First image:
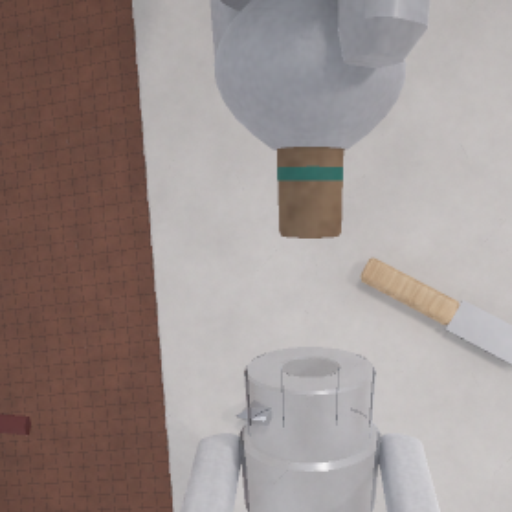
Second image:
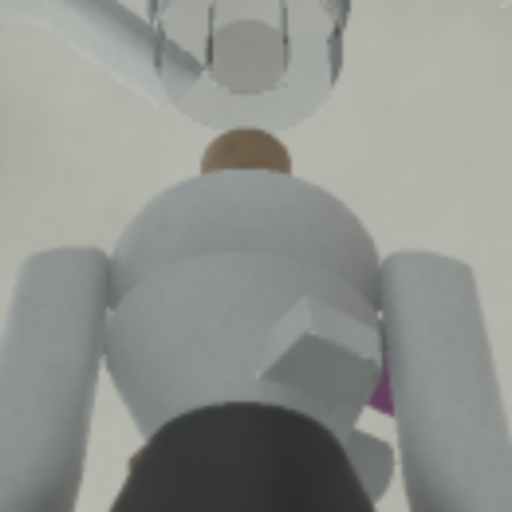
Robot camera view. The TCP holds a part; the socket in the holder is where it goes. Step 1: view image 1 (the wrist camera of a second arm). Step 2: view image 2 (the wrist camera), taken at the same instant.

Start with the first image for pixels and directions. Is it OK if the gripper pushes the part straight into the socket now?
Yes. It's lined up and straight, so guide it straight in.
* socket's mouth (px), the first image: (310, 366)
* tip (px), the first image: (310, 235)
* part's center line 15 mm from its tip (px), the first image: (310, 90)
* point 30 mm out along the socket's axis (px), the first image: (310, 119)
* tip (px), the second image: (246, 163)
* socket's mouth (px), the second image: (247, 58)
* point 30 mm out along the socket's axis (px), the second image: (245, 255)
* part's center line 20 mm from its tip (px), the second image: (245, 325)
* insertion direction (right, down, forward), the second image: [0.02, -0.68, 0.73]
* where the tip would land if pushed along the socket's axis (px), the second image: (247, 59)
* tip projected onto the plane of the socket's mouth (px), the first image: (310, 366)
